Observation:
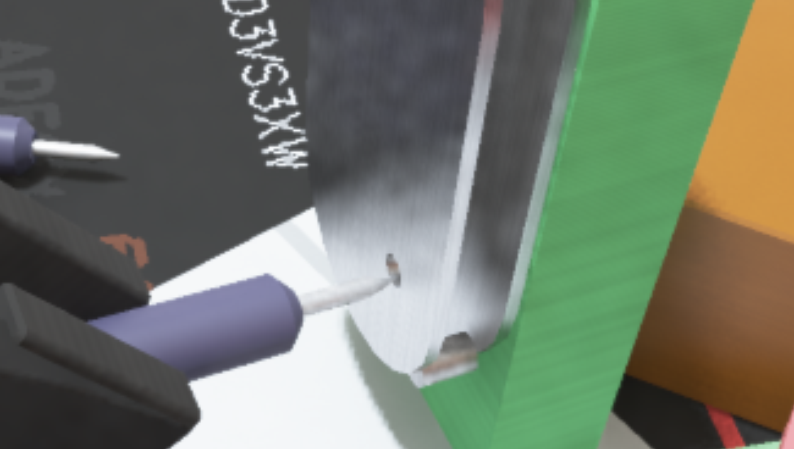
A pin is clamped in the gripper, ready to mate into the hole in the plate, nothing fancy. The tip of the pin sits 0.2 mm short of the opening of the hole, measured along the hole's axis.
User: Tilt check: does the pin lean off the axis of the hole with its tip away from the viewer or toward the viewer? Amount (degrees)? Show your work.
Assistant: If it were straight, the pin would be seen about 71° from end-on
It's seen about 63° from end-on
Its rear end leans 71 - 63 = 8° toward the viewer, so its tip points away from the viewer
Answer: Away, 8°

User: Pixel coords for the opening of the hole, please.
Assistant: (393, 270)

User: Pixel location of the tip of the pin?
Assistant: (394, 279)

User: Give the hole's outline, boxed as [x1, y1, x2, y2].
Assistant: [386, 253, 401, 287]

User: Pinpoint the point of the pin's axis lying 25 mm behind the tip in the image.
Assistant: (189, 338)

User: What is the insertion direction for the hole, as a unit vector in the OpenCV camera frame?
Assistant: [0.91, -0.27, 0.32]

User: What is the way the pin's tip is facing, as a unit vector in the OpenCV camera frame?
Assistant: [0.86, -0.26, 0.45]

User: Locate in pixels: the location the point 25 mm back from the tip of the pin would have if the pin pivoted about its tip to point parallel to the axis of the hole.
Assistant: (181, 339)

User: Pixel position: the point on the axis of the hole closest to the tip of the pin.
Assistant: (392, 271)

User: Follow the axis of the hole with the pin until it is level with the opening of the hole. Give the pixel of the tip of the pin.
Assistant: (395, 279)
